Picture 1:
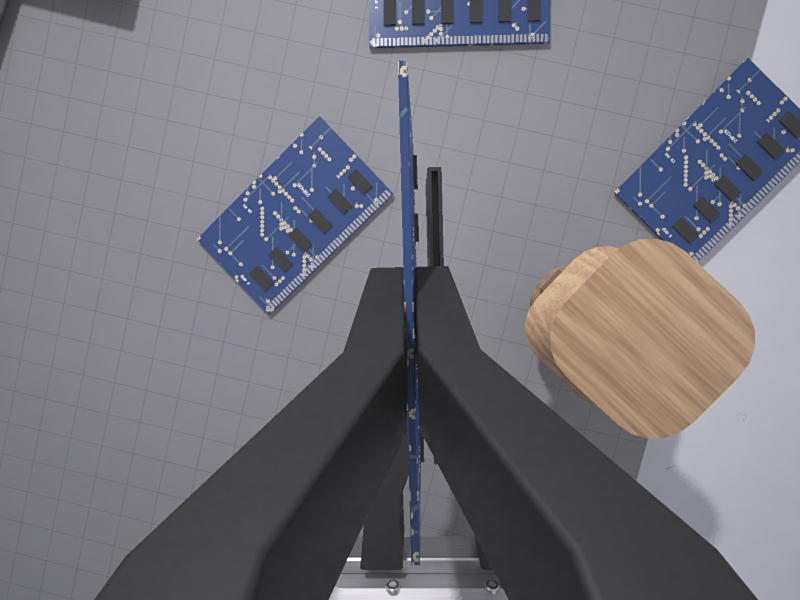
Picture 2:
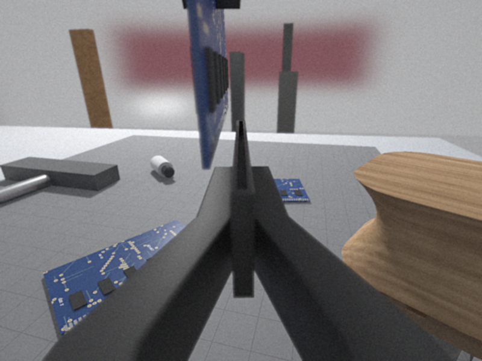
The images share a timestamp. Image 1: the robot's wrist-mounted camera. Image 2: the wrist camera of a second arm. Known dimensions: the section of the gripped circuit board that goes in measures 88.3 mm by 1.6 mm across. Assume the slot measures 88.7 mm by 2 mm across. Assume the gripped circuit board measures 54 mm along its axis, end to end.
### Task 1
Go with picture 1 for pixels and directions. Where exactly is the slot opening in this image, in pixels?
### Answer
(437, 316)
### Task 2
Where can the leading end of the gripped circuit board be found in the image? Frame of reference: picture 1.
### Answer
(414, 301)
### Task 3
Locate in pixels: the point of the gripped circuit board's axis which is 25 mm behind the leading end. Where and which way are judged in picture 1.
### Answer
(412, 308)
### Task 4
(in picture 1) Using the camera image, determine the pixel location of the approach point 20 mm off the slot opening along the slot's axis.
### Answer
(441, 321)
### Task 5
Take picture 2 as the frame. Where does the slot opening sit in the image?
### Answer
(241, 138)
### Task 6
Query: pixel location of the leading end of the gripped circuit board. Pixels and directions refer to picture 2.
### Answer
(221, 124)
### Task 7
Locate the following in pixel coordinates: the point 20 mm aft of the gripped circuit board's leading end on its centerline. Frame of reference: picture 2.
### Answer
(217, 62)
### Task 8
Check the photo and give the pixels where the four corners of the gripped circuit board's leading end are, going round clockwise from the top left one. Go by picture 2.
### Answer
(225, 108), (228, 108), (211, 166), (203, 166)
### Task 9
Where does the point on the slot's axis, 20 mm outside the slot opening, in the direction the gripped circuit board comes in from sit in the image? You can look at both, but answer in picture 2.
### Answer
(240, 75)
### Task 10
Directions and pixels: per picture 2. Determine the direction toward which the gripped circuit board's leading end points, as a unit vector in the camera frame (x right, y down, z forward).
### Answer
[0.03, 0.92, 0.39]
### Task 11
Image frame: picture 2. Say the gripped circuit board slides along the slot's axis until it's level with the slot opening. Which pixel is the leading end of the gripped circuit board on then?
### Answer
(221, 136)
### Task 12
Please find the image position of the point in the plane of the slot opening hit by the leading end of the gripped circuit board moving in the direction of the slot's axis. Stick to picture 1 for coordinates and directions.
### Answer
(414, 301)
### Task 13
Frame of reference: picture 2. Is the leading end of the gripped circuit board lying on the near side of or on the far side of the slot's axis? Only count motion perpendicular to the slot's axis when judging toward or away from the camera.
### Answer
Far side
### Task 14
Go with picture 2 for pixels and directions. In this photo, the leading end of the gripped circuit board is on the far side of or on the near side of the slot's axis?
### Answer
Far side
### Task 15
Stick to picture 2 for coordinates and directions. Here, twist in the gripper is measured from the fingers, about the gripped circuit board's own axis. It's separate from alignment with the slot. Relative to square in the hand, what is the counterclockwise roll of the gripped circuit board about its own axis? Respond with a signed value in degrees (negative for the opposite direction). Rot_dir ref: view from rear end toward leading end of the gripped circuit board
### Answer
0
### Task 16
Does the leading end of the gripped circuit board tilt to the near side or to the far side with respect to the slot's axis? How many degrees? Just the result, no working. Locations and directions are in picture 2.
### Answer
2° to the far side
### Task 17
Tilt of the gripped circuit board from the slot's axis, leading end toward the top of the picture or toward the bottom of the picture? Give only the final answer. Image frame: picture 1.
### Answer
Up
